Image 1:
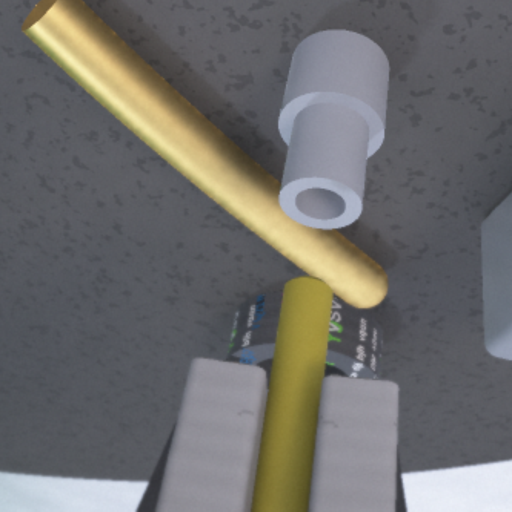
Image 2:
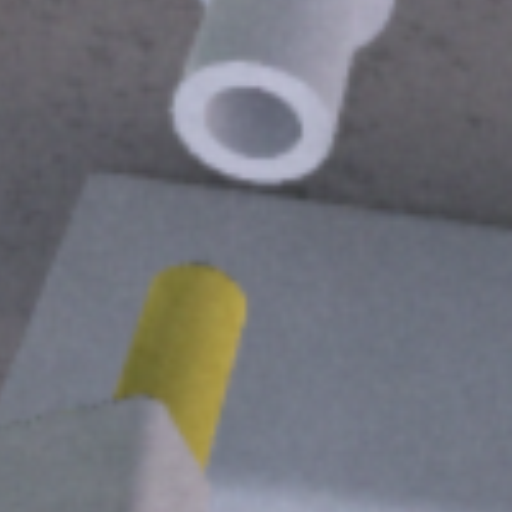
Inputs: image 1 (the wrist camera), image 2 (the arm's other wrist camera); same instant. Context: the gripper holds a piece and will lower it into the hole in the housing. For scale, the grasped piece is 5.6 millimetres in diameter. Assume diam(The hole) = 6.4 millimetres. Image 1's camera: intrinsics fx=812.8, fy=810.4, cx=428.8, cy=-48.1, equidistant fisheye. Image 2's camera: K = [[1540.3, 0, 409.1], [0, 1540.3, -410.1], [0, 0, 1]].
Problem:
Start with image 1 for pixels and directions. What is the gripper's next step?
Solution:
It's lined up and straight, so guide it straight in.
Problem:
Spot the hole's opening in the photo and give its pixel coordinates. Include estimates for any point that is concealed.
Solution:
[320, 204]
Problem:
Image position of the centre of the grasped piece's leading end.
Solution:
[309, 284]
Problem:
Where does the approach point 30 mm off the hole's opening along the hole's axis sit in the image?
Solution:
[290, 427]
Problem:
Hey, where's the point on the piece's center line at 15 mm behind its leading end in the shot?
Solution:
[293, 401]
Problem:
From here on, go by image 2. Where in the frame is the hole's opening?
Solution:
[252, 123]
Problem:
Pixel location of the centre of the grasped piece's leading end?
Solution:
[202, 285]
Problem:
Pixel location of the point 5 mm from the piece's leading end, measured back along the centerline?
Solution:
[178, 365]
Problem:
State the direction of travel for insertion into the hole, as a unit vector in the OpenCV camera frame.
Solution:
[0.14, -0.47, 0.87]
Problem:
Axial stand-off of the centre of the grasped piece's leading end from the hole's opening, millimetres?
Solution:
11.8 mm
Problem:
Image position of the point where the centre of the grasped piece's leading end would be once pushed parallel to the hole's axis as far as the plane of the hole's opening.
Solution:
[249, 124]
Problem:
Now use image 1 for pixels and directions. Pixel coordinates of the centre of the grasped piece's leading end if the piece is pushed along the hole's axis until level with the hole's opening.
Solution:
[320, 205]
